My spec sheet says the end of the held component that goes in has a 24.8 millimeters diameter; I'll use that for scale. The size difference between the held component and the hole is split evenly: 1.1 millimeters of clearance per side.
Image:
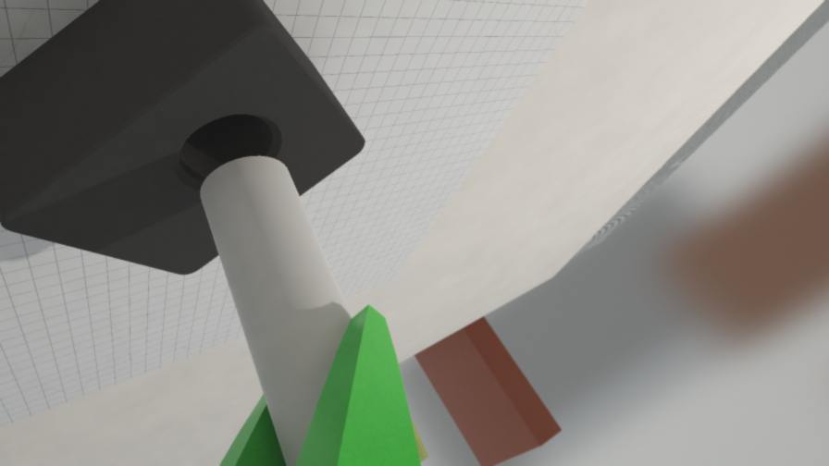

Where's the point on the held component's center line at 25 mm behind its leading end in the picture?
(272, 256)
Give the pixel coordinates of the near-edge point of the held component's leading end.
(233, 160)
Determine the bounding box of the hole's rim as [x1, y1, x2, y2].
[181, 119, 275, 186]
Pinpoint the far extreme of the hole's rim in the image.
(244, 179)
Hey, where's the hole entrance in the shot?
(230, 154)
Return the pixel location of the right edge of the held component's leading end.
(283, 169)
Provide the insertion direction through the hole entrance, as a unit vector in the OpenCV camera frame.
[-0.52, -0.77, 0.37]
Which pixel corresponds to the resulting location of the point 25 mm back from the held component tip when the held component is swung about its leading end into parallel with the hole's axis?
(283, 254)
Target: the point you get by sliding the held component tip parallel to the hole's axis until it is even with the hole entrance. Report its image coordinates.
(232, 159)
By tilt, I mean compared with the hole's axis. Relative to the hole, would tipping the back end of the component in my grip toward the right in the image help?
Yes
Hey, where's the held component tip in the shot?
(245, 183)
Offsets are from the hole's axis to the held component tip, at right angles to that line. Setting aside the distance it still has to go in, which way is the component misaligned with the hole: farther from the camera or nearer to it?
Farther
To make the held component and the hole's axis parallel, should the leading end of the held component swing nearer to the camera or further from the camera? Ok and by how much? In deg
3.1° nearer
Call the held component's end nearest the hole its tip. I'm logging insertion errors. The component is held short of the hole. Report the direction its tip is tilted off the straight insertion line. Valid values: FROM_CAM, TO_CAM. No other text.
FROM_CAM
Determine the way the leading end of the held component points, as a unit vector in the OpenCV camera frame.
[-0.43, -0.79, 0.44]
